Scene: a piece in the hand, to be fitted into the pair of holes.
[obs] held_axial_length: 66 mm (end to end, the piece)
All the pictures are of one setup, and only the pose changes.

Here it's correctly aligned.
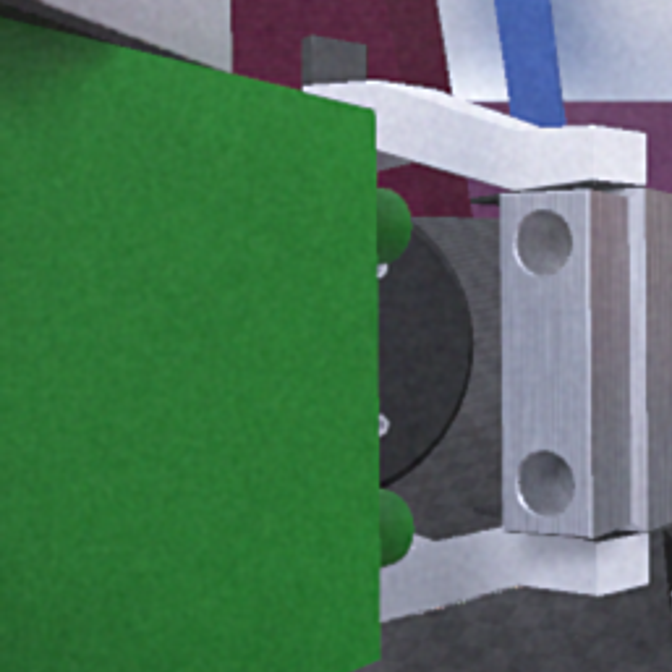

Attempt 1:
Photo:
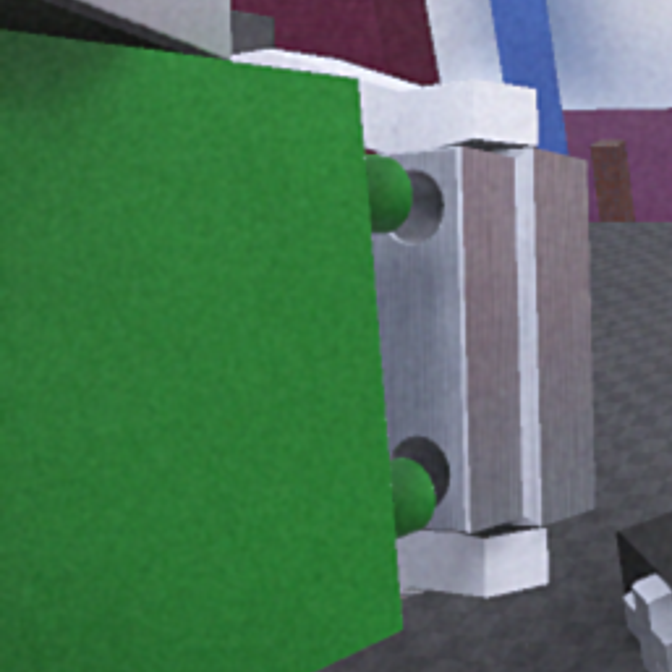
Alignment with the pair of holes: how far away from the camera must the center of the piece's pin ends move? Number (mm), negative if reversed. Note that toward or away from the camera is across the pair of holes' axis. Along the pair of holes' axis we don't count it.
9
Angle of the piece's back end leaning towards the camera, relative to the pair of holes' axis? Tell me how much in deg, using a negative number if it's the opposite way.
-4
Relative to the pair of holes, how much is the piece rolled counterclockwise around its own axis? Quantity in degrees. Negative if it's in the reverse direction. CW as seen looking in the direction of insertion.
-1
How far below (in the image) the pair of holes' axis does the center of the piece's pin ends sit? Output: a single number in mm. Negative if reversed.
1

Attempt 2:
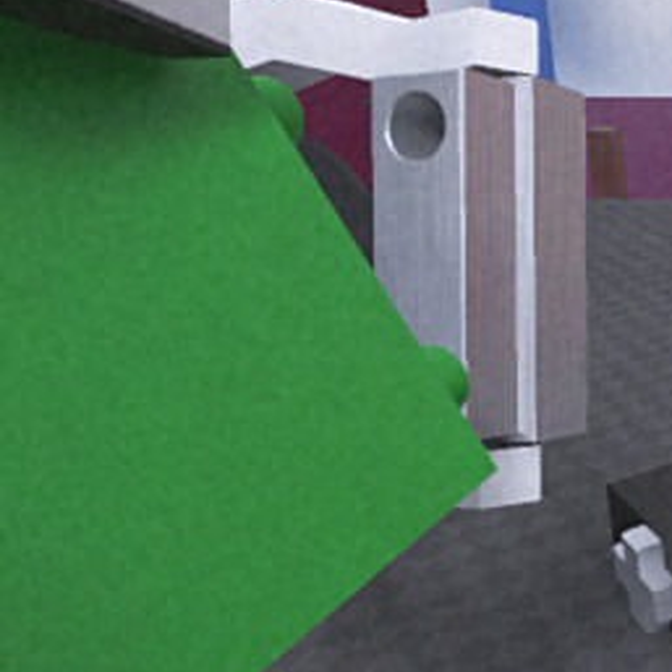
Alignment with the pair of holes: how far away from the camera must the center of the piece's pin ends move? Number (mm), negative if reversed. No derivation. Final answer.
7
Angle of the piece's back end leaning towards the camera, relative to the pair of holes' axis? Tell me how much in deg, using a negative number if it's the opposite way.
8
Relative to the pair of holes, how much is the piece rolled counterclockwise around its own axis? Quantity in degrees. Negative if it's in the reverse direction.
24

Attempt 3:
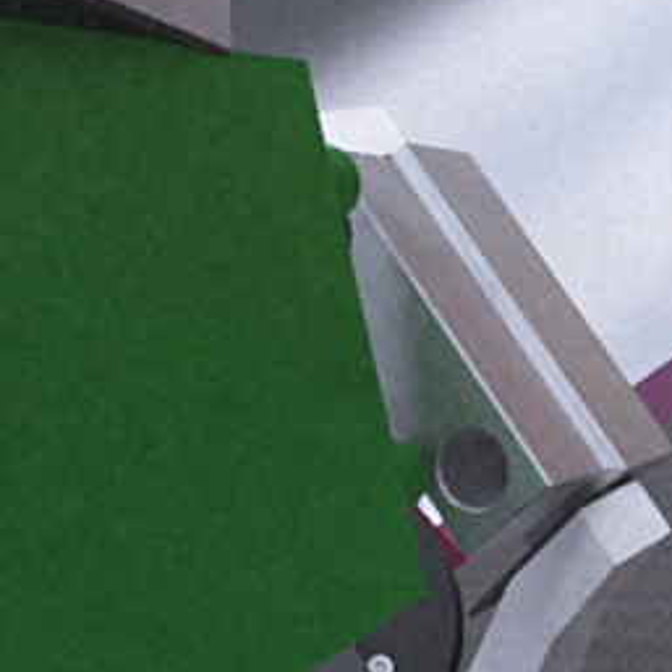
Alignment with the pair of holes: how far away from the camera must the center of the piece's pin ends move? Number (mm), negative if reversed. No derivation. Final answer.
-1
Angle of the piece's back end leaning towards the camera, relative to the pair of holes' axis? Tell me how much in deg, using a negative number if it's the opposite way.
4
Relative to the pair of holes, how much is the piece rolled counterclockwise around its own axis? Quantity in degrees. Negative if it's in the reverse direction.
-29
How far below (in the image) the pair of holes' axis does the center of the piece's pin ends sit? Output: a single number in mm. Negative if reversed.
-2

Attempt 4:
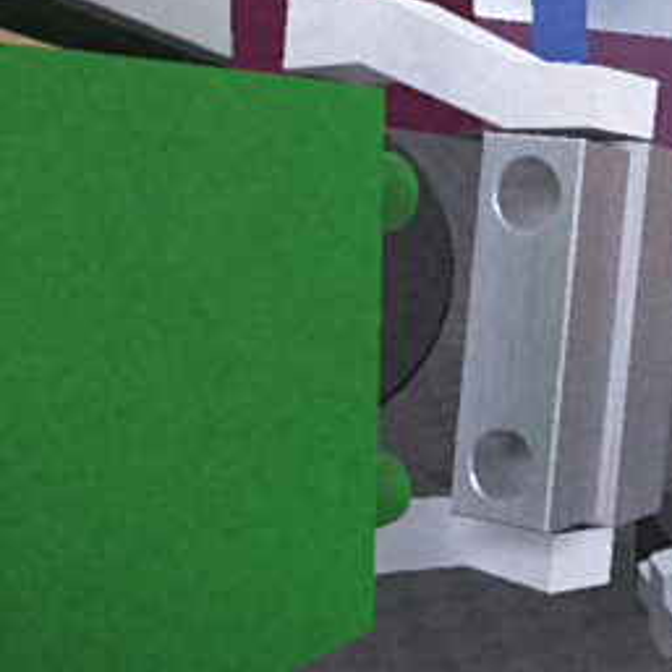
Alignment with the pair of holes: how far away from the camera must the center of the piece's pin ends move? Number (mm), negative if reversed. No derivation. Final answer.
-6
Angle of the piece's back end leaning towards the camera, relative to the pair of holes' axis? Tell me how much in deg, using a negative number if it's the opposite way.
-1
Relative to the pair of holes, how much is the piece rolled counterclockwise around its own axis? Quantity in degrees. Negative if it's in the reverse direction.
-1
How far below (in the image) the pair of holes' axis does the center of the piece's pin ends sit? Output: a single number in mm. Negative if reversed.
1

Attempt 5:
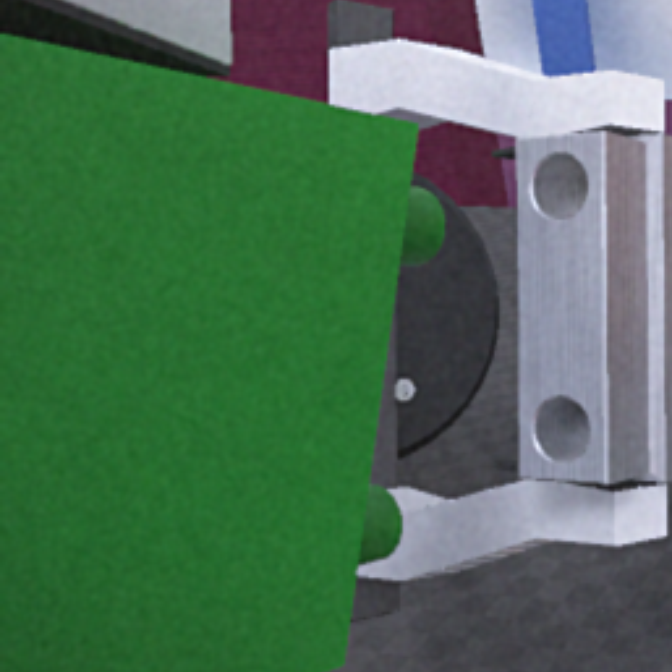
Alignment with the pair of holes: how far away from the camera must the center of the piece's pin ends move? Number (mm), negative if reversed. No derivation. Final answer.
0
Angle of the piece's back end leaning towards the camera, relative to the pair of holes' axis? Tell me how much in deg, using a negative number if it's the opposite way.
-2
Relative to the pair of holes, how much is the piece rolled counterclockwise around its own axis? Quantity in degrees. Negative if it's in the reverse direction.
-11
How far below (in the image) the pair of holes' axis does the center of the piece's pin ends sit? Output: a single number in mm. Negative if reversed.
7

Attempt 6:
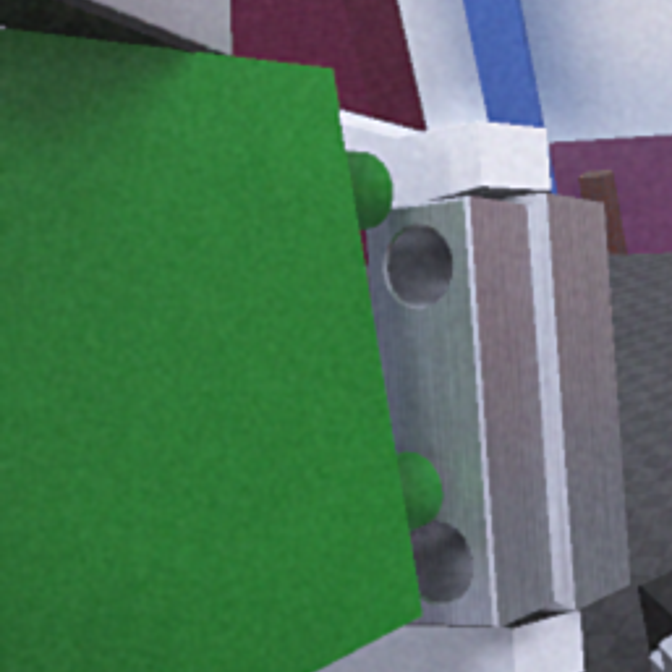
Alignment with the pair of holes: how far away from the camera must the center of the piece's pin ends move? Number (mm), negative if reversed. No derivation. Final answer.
-2
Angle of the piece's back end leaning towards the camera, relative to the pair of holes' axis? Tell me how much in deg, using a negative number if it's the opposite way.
-3
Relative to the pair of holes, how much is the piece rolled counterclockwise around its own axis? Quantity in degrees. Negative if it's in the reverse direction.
1
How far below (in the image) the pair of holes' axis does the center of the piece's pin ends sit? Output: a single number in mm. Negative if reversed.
-8

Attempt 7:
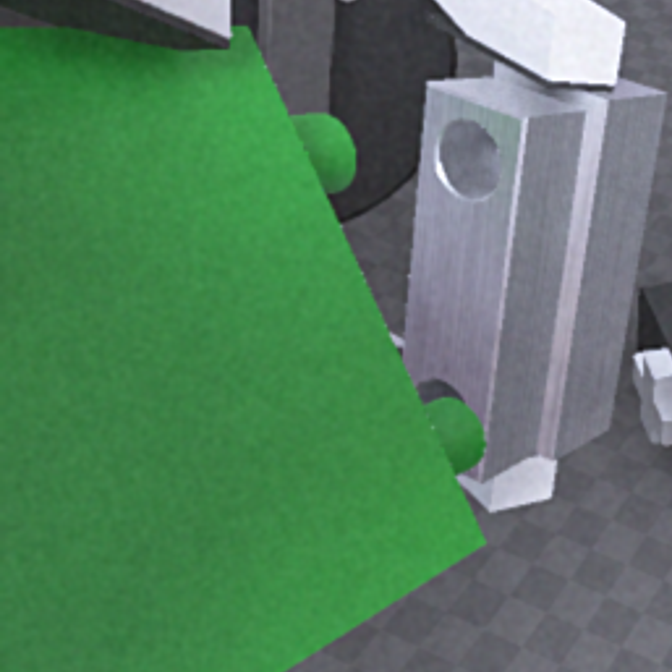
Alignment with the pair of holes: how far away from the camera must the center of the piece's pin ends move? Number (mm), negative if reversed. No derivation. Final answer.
3
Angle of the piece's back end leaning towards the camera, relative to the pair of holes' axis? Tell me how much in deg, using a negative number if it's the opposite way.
0
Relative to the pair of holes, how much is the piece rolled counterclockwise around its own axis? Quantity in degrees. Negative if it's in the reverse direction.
39
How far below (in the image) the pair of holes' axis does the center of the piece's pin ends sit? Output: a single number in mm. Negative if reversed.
-2
